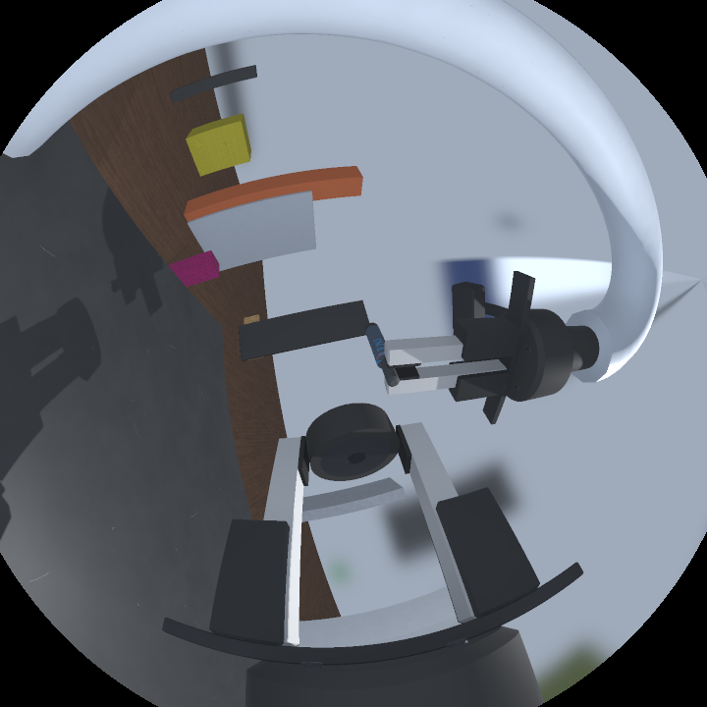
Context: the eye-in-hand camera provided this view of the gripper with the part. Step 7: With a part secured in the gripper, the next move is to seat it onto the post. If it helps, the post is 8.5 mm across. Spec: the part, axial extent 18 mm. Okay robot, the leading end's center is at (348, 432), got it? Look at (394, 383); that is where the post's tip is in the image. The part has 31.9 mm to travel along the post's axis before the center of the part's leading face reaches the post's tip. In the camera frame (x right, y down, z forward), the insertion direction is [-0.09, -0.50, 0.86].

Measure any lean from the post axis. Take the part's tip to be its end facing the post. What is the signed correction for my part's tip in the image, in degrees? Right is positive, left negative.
7°
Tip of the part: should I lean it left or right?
Right.
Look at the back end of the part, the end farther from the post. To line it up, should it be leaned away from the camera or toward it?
Toward it
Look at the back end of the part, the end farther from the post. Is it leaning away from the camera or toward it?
Away
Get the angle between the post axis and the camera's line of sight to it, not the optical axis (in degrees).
40°
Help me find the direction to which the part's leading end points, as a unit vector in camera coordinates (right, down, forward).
[-0.24, -0.54, 0.81]
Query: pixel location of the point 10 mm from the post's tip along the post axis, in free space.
(397, 392)
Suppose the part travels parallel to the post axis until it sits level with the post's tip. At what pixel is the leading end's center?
(343, 396)
